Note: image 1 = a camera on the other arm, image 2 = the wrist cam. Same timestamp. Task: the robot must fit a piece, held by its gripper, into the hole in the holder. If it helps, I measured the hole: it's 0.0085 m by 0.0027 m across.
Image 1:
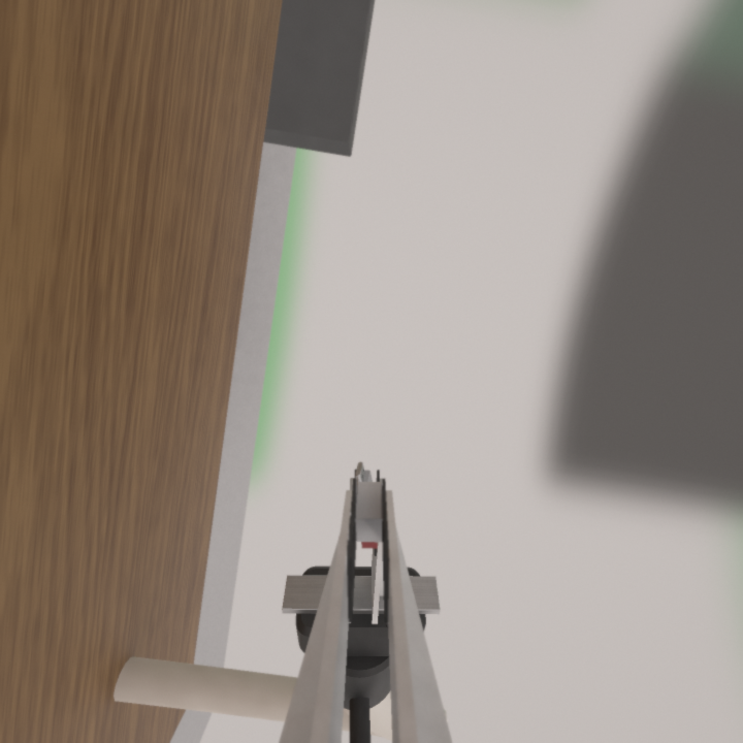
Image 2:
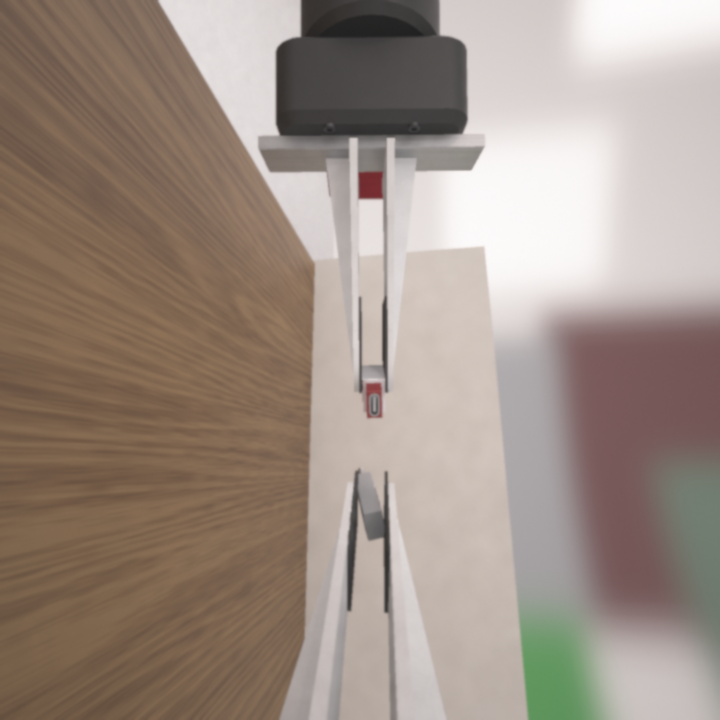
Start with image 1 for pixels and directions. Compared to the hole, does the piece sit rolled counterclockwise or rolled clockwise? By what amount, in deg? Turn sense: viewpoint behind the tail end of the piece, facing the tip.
counterclockwise, 7°
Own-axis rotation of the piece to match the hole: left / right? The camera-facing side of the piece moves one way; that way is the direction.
right
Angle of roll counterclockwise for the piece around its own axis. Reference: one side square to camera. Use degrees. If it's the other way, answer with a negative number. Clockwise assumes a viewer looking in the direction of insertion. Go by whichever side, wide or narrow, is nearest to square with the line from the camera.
20
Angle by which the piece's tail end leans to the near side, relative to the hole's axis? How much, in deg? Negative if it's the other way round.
6
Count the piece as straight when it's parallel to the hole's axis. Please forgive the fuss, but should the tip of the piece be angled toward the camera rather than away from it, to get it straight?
Yes
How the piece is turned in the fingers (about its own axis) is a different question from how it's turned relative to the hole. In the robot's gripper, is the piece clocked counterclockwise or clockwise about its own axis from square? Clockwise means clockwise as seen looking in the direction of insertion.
counterclockwise
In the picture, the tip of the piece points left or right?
left
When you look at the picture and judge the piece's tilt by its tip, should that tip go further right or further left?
The tip should go further right.
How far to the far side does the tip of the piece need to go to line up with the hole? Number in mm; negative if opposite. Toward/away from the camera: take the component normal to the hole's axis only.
-32
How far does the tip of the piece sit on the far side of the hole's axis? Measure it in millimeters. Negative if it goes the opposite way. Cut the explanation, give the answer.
32
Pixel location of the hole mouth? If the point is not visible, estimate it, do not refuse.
(370, 534)
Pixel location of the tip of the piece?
(359, 468)
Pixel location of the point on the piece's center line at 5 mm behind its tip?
(360, 475)
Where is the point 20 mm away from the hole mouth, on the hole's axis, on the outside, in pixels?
(370, 558)
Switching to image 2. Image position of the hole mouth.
(374, 405)
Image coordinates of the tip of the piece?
(361, 475)
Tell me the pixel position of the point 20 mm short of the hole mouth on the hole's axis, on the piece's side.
(376, 431)
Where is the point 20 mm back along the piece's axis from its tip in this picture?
(369, 504)
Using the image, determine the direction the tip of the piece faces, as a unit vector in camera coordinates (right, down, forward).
[-0.14, -0.24, 0.96]
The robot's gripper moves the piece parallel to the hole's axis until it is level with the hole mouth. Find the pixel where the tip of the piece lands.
(361, 474)
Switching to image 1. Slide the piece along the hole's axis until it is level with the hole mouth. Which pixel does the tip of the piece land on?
(359, 467)
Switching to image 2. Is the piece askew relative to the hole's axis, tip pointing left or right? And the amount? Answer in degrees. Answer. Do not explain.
left, 8°
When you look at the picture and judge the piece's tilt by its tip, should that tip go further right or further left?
The tip should go further right.
